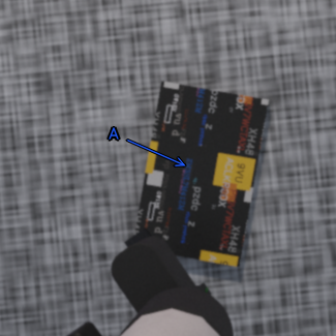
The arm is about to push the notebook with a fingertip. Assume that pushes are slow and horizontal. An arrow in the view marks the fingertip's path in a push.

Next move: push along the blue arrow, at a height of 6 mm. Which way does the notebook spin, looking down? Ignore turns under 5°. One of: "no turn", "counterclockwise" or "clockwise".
no turn
